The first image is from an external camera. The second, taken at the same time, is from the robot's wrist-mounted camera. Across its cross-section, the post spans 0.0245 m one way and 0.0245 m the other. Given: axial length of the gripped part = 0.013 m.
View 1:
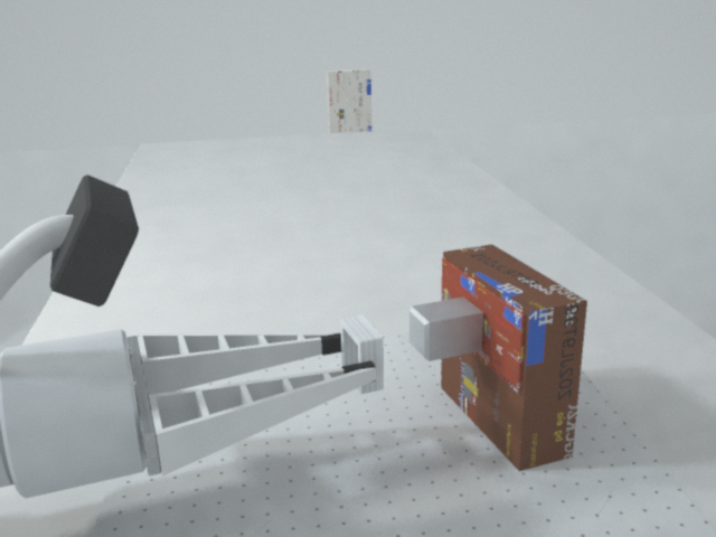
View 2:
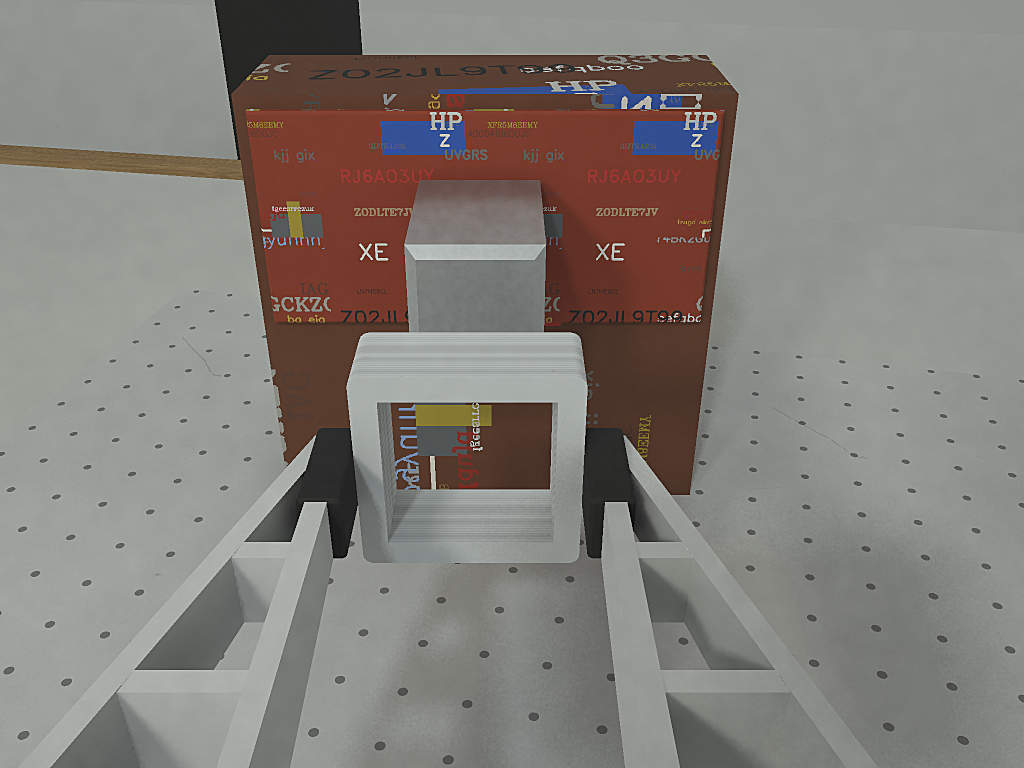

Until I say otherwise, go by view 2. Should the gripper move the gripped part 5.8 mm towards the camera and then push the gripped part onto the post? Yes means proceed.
Yes. It's already straight, so go ahead.
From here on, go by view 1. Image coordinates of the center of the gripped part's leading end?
(373, 351)
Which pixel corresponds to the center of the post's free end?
(416, 334)
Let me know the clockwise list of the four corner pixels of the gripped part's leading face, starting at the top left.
(362, 314), (383, 337), (384, 390), (363, 364)
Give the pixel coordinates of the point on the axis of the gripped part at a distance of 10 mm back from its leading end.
(356, 354)
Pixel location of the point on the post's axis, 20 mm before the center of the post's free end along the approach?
(384, 340)
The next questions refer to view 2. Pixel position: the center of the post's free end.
(475, 313)
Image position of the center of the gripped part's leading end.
(472, 425)
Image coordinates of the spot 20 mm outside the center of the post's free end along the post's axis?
(472, 369)
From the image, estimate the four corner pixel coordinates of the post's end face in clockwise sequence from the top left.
(415, 260), (534, 260), (532, 363), (420, 363)
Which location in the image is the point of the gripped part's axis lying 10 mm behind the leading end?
(469, 462)
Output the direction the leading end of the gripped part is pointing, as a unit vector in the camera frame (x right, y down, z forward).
[0.00, -0.51, 0.86]
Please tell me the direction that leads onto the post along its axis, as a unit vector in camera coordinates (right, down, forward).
[0.00, -0.51, 0.86]
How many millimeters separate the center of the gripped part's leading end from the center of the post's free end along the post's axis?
27.3 mm
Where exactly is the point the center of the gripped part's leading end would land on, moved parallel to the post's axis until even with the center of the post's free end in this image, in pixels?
(476, 342)
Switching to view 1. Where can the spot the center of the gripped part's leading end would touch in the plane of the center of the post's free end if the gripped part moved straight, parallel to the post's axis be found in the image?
(416, 343)
